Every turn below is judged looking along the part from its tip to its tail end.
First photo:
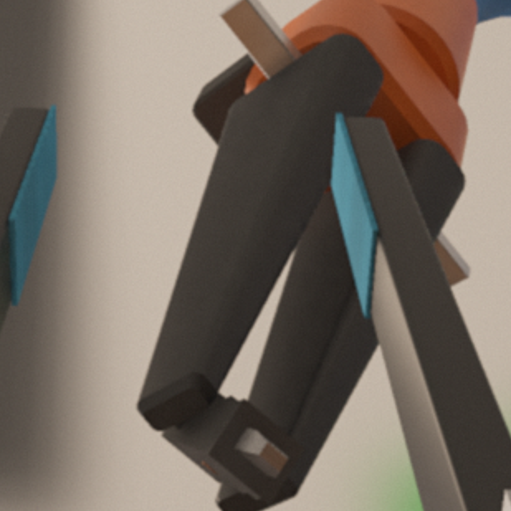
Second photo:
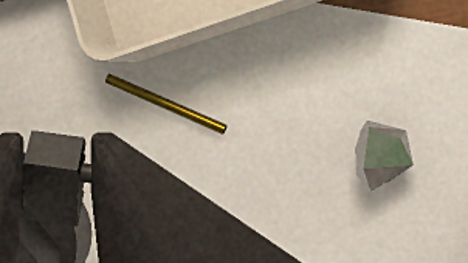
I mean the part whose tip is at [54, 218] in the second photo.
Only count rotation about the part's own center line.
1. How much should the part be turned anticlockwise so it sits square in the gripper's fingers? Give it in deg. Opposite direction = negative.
-10.1
